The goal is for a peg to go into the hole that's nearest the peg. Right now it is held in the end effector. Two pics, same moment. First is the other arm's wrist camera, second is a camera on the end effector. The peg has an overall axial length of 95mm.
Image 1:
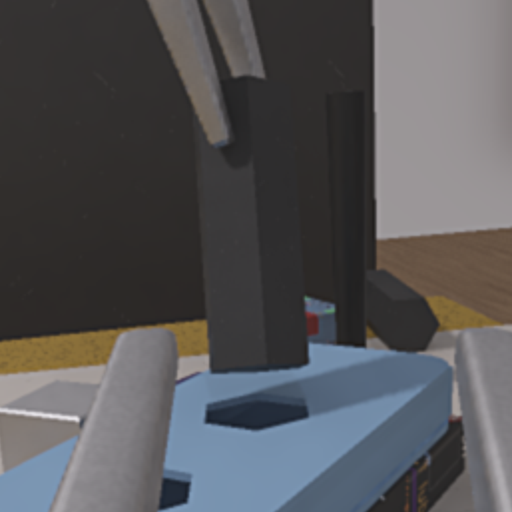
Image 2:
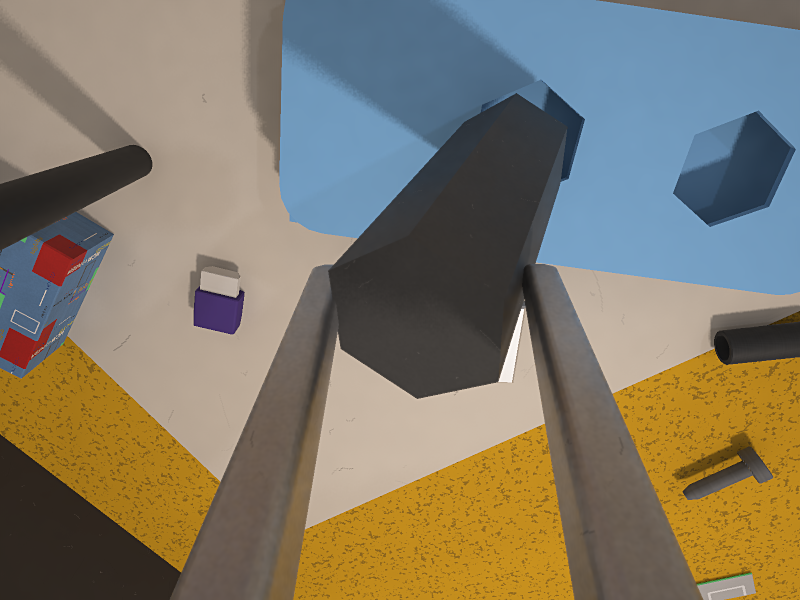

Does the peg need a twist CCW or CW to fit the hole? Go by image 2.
It needs a 9° twist CW.

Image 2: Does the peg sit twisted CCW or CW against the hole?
It sits twisted 9° CCW.

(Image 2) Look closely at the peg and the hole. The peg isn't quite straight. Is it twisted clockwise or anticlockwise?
anticlockwise

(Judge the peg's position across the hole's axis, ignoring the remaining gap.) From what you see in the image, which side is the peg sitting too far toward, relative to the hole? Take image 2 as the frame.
The left

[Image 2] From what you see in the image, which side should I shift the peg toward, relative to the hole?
The right

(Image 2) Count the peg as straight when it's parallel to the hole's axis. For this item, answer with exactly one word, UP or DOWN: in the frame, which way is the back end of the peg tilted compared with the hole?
DOWN

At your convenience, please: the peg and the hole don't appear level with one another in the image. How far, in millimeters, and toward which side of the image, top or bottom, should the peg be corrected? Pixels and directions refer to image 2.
Toward the top, 1.2 mm

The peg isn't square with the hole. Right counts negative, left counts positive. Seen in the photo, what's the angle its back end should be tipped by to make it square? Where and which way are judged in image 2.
-18°

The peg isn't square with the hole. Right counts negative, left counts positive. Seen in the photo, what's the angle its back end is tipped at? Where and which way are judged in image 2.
18°
